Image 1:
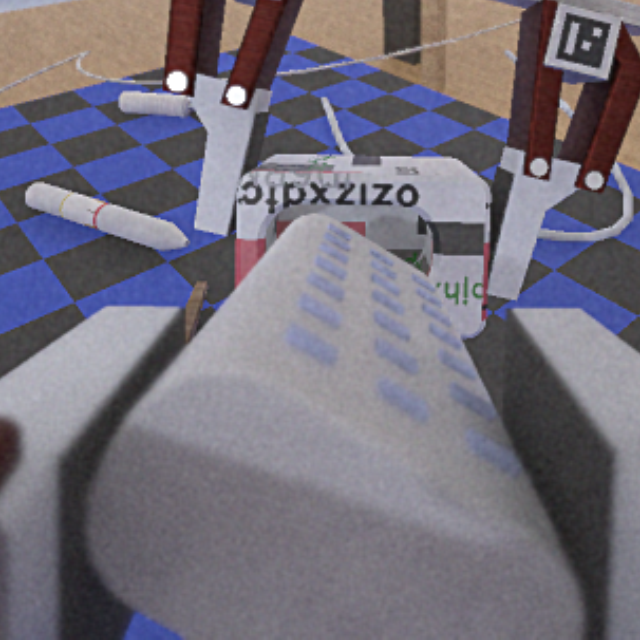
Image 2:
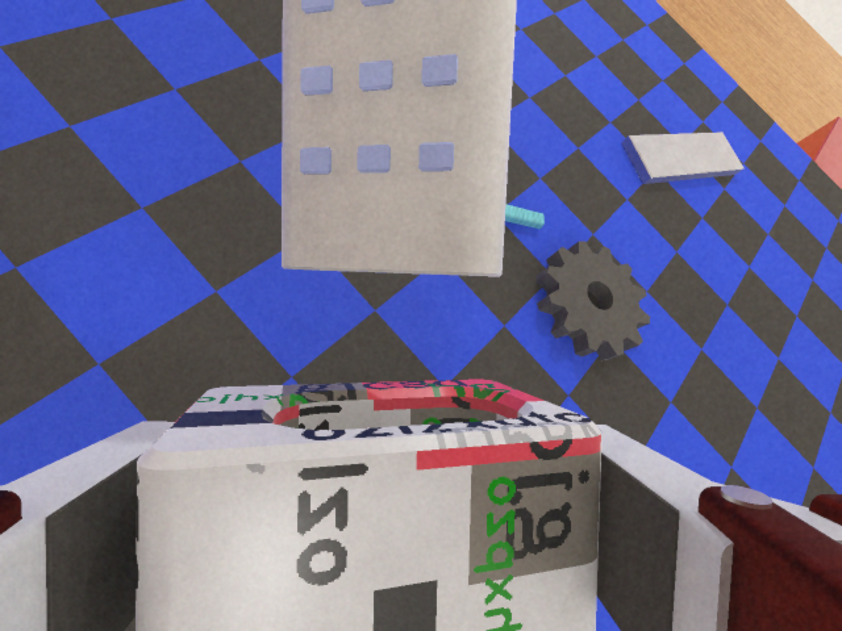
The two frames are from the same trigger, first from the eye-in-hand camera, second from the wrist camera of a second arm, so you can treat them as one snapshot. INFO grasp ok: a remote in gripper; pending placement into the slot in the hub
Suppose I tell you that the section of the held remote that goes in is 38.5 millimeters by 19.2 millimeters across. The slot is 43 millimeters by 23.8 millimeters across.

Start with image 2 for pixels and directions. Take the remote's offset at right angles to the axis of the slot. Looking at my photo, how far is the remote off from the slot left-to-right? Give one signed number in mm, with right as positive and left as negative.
-2.4 mm
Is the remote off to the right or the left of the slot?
It's off to the left.
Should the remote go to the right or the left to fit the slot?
It should go to the right.
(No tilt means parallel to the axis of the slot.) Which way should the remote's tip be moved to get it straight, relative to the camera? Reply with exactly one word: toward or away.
toward
